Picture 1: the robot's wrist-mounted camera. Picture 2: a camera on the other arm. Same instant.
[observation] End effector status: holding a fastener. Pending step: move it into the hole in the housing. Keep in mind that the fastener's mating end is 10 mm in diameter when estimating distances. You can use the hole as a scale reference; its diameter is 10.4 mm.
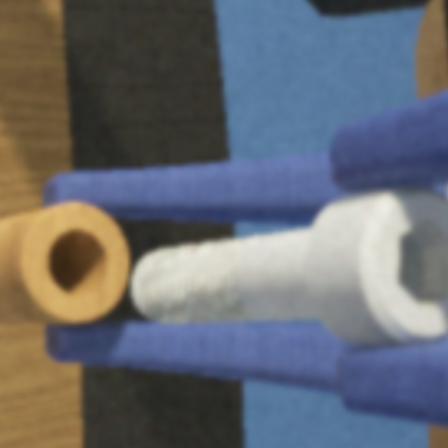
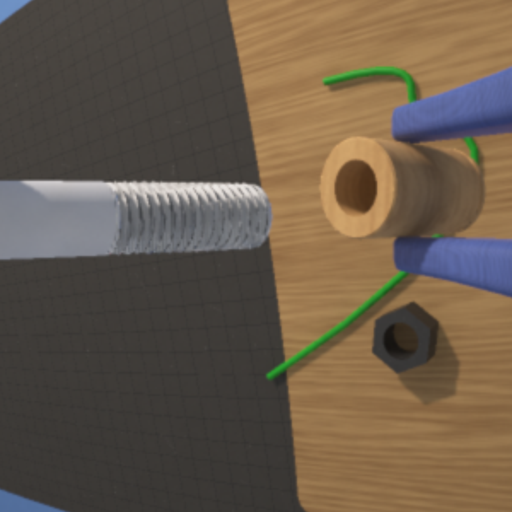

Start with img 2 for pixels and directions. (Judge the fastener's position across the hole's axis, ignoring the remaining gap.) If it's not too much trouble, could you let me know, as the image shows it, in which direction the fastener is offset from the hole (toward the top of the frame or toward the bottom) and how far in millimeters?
Toward the bottom of the frame, 4.8 mm

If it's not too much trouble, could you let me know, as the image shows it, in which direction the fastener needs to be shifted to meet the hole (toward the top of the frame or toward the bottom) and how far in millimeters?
Toward the top of the frame, 4.8 mm

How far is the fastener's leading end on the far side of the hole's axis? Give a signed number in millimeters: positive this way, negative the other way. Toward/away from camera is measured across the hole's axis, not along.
-0.5

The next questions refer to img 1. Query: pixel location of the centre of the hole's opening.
[77, 262]

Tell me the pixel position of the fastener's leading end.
[162, 287]

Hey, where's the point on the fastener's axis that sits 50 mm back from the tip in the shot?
[410, 265]

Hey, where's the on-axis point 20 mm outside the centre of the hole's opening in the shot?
[142, 253]

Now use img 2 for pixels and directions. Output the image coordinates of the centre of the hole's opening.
[355, 187]

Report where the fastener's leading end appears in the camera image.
[252, 216]

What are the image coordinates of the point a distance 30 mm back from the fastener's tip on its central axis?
[68, 219]

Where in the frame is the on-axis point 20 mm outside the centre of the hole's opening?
[274, 185]

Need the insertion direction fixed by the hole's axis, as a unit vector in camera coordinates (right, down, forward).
[0.89, -0.01, 0.47]

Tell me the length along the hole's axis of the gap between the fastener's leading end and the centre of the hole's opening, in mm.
24.8 mm

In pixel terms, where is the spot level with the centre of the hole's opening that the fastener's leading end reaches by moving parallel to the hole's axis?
[357, 214]

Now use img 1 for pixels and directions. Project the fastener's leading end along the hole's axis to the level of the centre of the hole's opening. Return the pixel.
[80, 294]

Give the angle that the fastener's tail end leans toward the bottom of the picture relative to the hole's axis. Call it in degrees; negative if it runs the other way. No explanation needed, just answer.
0
